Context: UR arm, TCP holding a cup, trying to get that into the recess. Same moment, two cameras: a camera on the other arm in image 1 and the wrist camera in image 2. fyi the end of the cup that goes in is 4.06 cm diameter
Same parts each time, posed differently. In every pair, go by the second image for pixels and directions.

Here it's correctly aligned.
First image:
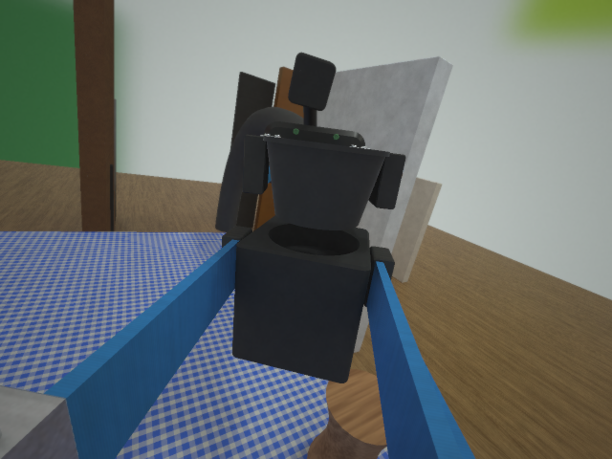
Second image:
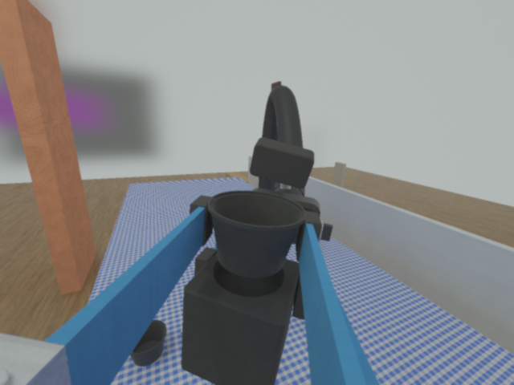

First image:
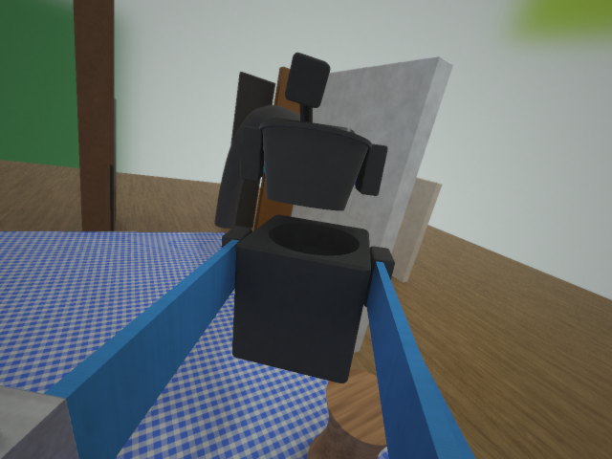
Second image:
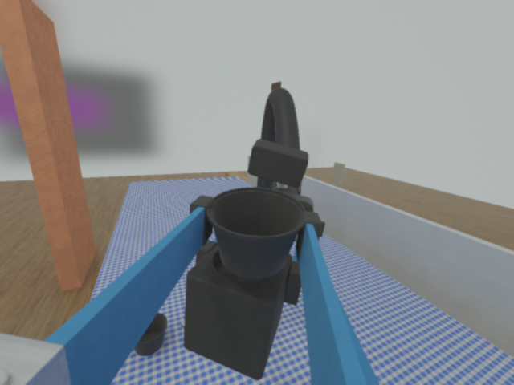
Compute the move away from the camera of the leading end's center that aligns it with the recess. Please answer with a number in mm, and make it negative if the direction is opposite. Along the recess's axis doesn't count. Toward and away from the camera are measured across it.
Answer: 12.4
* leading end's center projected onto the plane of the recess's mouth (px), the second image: [251, 272]
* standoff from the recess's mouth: 13.5 mm

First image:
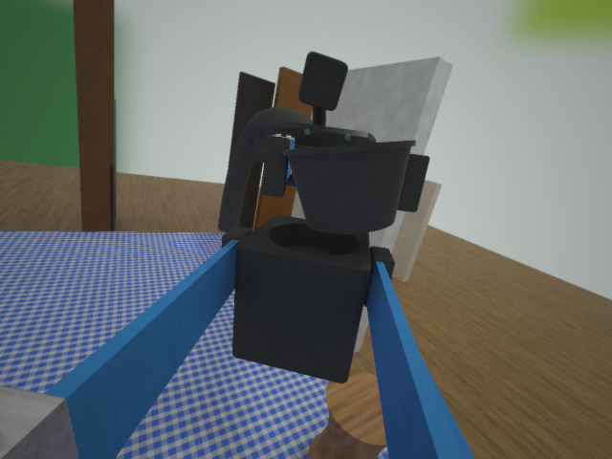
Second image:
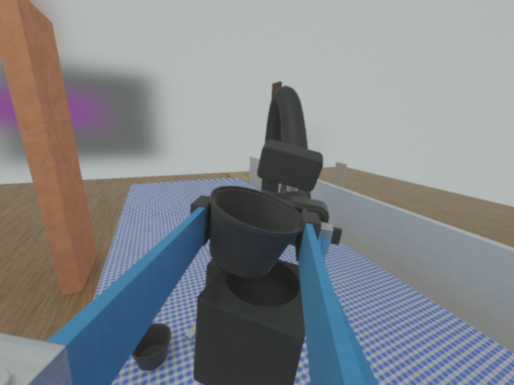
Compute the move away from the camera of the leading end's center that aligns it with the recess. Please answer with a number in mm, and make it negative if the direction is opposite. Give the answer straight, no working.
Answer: -5.2
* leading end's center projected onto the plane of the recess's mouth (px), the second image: [239, 269]
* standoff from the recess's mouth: 11.6 mm
